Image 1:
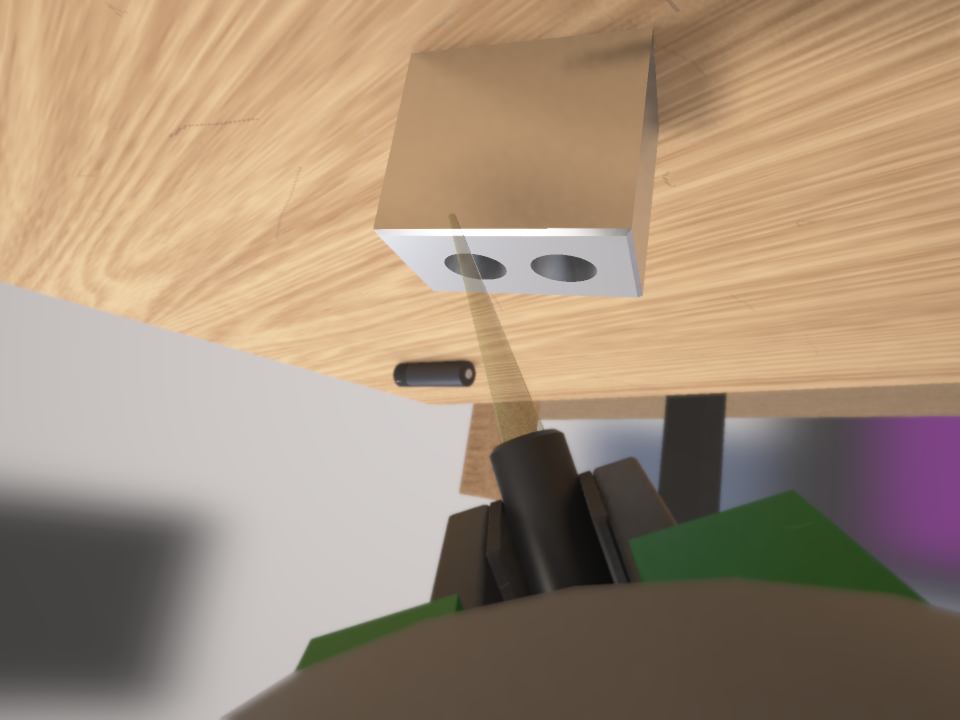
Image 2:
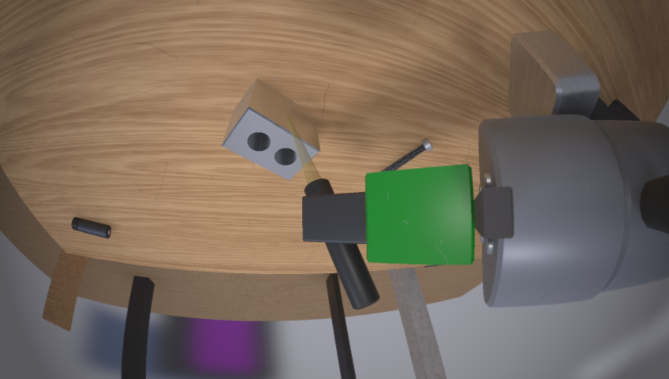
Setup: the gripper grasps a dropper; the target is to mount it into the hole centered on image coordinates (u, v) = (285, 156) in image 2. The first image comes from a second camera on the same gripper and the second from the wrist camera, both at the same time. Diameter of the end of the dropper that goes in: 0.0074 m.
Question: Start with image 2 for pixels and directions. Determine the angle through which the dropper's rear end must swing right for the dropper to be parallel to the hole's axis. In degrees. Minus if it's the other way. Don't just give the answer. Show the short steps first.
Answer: Tip at (287, 116)
50 mm back along its center line: (320, 194)
If it were straight, that would be at (288, 178)
The difference has a component of 33.4 px right
At about 2.26 px/mm, that's 33.4 / 2.26 = 14.8 mm
Its rear end leans asin(14.8 / 50) = 17° that way, so its tip points left
Answer: -17
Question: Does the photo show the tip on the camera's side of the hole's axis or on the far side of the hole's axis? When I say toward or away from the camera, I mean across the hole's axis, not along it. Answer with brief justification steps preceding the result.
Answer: Image 2: tip at (287, 116), hole at (285, 156)
Image 1: tip at (451, 215), hole at (563, 268)
Let g be the gap along the axis, d the offset away from image 2's camera, and s the offset to the right in image 2
s ≈ 1.4 mm
In image 2 it looks -22.8 mm out along the axis: 0.63 g + 0.78 d - 0.01 s = -22.8
In image 1 it looks -7.5 mm out along the axis: 0.92 g + 0.25 d - 0.3 s = -7.5
Solving: g = 0.3 mm, d = -29.5 mm
Answer: Camera's side
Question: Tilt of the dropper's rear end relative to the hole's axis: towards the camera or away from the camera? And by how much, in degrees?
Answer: 20 deg away
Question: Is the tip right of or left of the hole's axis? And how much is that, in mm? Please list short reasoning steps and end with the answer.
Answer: Tip at (287, 116), hole at (285, 156)
Gap along the axis ≈ 0.5 mm
Pushed straight in, it lands at (287, 116)
Its miss has a component of 2.4 px right
Scale that way ≈ 1.67 px/mm
Offset = 2.4 / 1.67 = 1.4 mm
Answer: 1.4 mm right
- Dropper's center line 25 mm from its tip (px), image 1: (490, 335)
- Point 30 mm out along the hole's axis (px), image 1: (545, 404)
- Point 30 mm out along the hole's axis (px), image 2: (286, 191)
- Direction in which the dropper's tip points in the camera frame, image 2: [-0.38, -0.88, 0.28]
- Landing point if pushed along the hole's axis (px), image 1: (452, 213)
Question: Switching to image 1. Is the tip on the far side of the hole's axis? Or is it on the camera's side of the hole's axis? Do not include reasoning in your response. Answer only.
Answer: Camera's side
